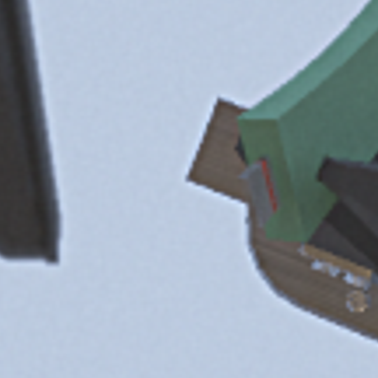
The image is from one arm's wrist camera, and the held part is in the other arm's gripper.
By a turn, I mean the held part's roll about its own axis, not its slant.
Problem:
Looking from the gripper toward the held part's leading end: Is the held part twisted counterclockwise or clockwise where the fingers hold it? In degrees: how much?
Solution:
clockwise, 19.4°
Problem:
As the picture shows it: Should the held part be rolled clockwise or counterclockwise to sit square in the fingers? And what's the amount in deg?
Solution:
clockwise, 19.4°
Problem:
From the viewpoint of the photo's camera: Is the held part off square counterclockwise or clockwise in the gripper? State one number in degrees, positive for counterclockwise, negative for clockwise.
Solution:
+19.4
